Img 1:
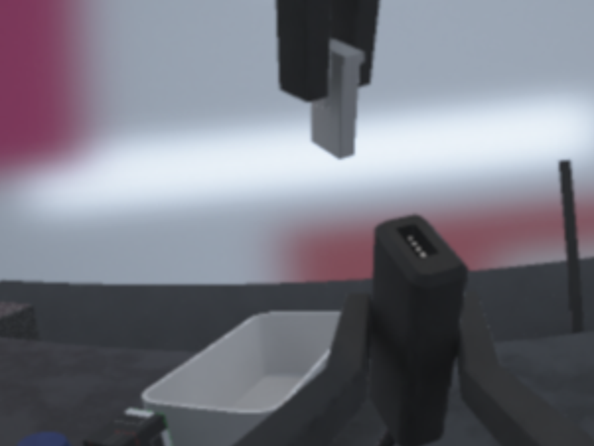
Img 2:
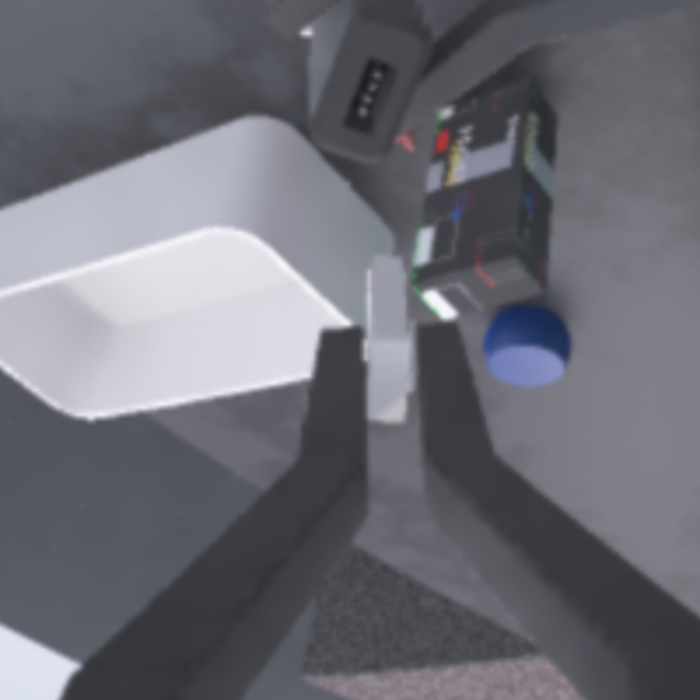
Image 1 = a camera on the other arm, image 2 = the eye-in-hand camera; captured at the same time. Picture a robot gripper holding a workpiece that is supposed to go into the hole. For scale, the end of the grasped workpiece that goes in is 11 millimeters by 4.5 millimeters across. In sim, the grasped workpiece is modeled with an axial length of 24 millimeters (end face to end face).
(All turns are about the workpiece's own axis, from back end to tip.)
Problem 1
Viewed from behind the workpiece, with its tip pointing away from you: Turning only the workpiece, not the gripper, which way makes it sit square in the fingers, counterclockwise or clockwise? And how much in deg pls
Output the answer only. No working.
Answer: Counterclockwise, 6°
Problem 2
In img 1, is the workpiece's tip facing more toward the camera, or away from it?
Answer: Away
